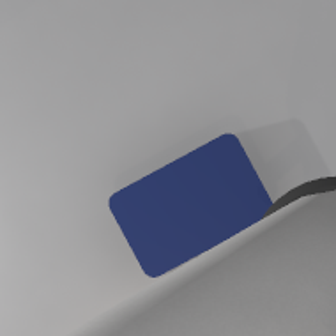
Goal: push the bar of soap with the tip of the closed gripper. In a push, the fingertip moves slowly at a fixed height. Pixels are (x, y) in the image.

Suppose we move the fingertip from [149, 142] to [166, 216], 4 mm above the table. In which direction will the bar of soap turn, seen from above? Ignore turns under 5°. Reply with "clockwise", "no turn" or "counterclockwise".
counterclockwise
